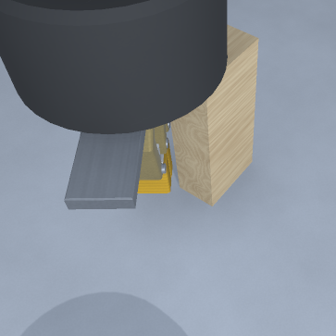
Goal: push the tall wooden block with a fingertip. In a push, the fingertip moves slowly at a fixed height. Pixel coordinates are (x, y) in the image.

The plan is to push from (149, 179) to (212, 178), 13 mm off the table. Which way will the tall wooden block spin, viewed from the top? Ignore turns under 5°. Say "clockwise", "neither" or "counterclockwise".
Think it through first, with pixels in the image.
In the image, it goes mostly right.
The center of mass is at (214, 121). Projected to the push's height, it's at (216, 159).
The push's line passes below the center of mass.
Pushing right, below the center of mass, turns it counterclockwise.
Answer: counterclockwise
